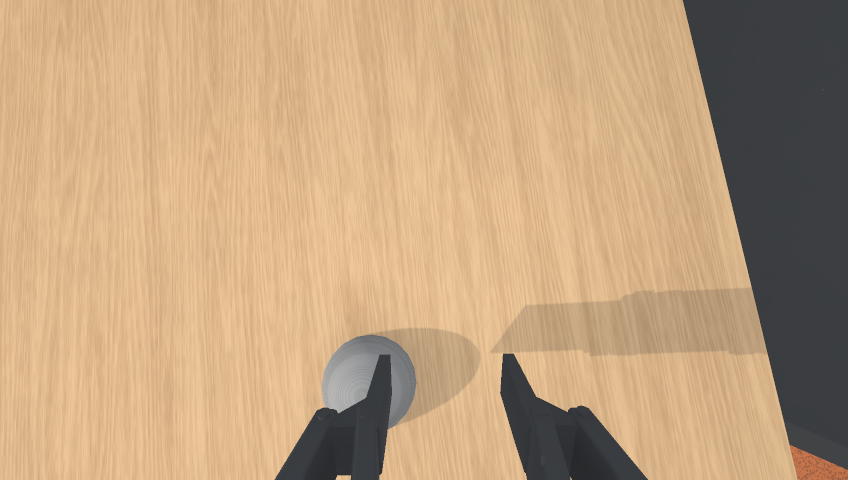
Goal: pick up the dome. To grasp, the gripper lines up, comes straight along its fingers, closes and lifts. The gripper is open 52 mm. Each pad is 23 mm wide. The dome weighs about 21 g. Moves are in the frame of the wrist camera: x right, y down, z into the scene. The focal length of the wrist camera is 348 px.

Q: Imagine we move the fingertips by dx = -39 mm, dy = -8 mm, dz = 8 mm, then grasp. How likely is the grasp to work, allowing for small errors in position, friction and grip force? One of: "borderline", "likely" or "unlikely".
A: unlikely

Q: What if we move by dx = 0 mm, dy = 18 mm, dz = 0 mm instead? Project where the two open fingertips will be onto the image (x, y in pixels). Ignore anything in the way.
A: (391, 412) and (501, 411)

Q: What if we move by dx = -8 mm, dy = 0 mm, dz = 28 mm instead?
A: (381, 355) and (476, 354)
